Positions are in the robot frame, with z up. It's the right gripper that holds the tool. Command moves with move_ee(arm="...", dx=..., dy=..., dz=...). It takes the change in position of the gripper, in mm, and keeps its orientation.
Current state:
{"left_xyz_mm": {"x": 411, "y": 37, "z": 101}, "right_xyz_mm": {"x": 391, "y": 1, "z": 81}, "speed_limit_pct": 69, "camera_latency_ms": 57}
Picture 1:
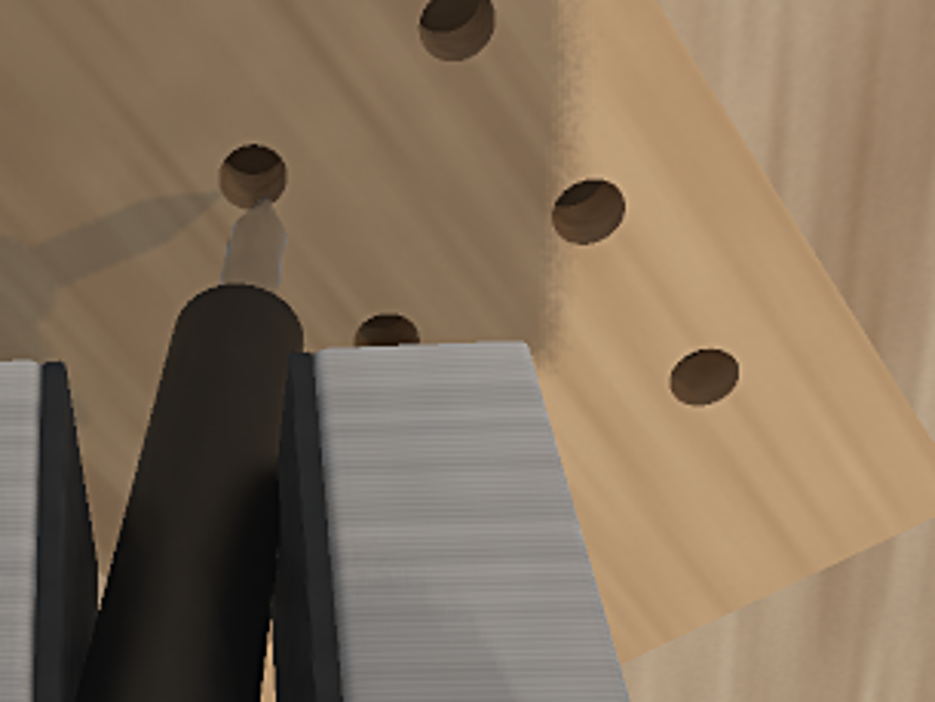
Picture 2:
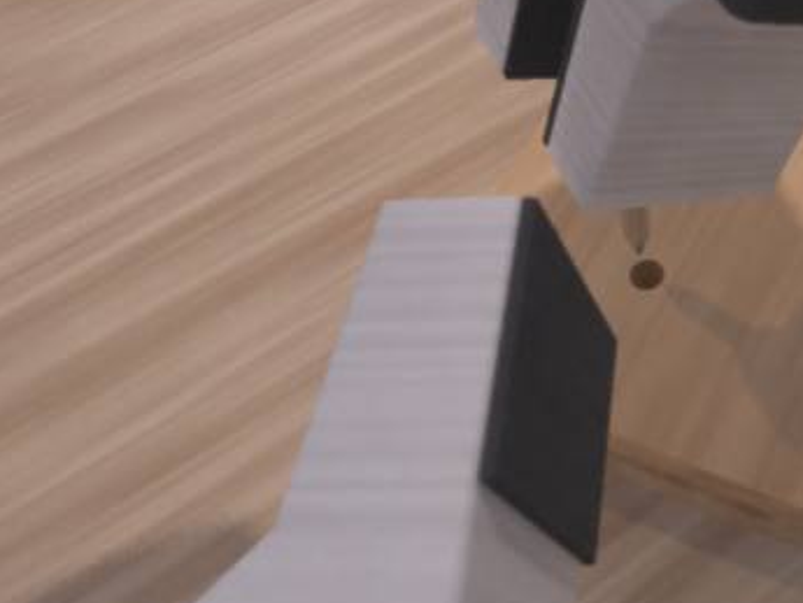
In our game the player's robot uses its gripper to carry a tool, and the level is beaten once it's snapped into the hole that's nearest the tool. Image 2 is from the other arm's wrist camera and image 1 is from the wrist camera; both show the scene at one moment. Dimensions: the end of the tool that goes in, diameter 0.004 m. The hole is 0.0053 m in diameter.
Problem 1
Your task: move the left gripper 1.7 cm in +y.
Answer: move_ee(arm="left", dx=0, dy=17, dz=0)

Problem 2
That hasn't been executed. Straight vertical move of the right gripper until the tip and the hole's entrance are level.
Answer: move_ee(arm="right", dx=0, dy=0, dz=-5)
